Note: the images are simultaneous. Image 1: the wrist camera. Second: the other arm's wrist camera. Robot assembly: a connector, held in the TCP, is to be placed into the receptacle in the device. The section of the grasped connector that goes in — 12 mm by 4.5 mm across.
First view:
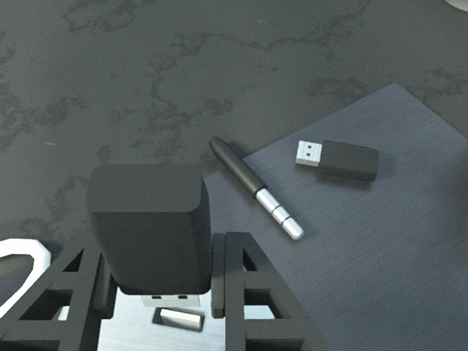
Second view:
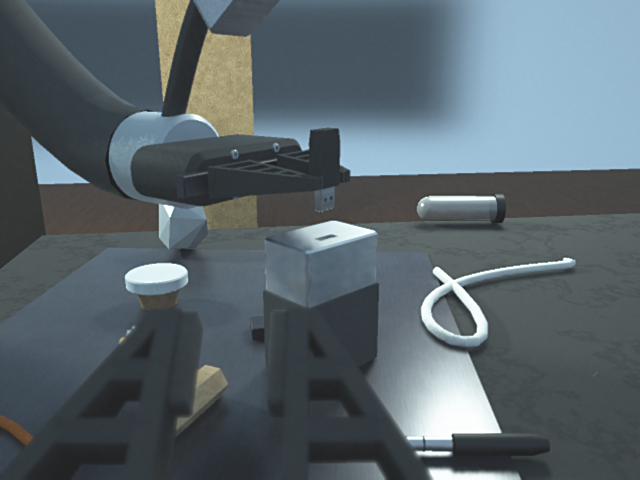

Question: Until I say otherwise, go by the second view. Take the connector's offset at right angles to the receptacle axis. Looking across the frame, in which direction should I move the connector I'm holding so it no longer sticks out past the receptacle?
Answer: To the right.
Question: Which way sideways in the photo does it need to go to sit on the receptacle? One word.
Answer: right
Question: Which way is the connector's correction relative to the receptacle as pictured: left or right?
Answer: Right
